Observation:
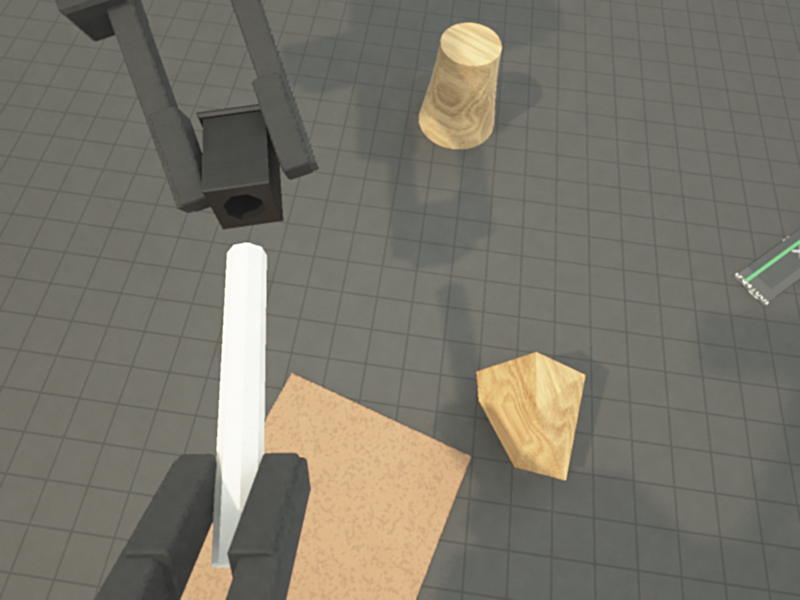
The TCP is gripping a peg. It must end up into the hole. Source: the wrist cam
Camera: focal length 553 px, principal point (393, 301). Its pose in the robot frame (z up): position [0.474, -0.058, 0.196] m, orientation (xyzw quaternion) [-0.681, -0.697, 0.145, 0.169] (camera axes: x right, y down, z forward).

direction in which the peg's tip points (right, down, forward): [-0.10, -0.87, 0.48]
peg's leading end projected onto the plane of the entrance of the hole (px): (246, 210)
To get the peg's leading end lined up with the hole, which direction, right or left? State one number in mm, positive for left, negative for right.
0.4
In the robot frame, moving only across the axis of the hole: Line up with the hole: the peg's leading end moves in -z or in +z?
+z
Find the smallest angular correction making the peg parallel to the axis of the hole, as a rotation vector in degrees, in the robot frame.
[0, 1, 3]
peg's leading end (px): (247, 252)
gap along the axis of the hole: 14.8 mm
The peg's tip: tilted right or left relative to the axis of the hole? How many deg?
right, 3 degrees
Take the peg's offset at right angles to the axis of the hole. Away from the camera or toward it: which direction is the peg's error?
Away from the camera.
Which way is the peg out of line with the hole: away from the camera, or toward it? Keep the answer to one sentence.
It is out of line away from the camera.
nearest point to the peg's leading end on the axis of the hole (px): (245, 249)
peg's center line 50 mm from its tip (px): (241, 427)
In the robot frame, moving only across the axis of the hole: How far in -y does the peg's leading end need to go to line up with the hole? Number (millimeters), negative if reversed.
0.1
